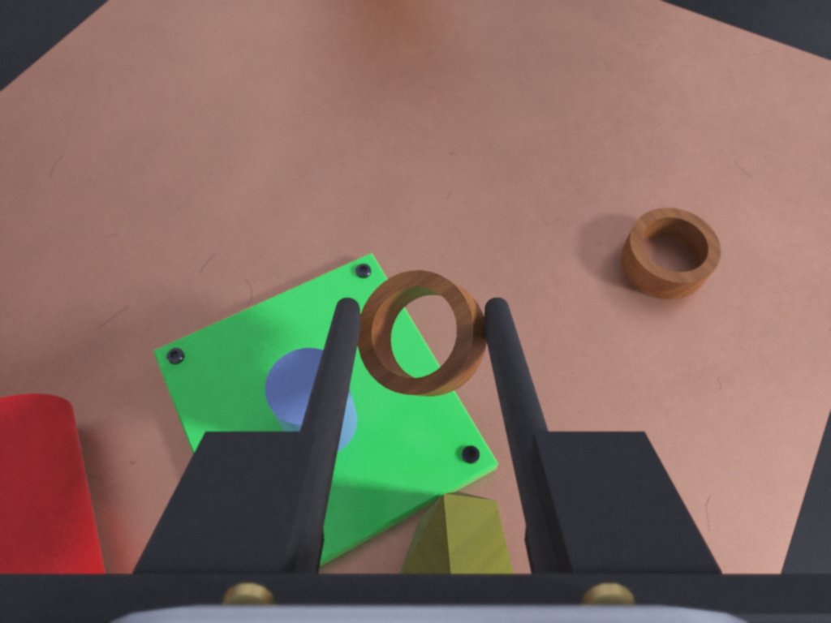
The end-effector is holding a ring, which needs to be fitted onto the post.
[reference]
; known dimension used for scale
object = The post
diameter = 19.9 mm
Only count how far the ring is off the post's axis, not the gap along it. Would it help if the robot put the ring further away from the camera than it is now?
No

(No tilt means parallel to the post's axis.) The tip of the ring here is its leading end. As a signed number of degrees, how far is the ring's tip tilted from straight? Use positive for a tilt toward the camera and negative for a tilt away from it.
-13.6°

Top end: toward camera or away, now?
toward

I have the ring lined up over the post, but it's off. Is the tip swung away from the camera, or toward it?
Away from the camera.

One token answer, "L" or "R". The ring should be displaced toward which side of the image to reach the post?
L

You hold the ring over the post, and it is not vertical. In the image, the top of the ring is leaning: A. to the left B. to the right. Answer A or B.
A

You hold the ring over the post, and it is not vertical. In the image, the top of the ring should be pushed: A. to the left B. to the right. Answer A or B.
B
